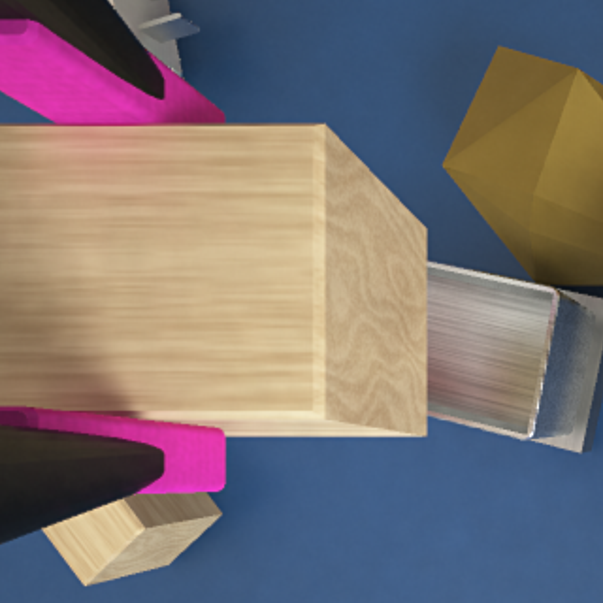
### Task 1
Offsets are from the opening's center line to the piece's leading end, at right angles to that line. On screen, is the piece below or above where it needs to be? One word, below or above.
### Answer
below
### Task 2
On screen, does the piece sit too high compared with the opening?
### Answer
No
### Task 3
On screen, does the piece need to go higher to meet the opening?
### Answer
Yes
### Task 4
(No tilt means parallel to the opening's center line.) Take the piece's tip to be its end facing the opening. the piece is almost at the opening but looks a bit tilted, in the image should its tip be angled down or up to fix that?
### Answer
its tip should be angled up.
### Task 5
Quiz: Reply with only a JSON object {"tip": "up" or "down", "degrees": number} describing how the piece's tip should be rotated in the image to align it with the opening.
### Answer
{"tip": "up", "degrees": 8.1}
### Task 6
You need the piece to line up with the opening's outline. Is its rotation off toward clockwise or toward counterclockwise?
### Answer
It's off toward counterclockwise.
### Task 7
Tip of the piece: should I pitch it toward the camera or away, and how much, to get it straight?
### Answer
Toward, 7.7°
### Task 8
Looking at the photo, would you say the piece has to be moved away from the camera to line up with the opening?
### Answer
Yes
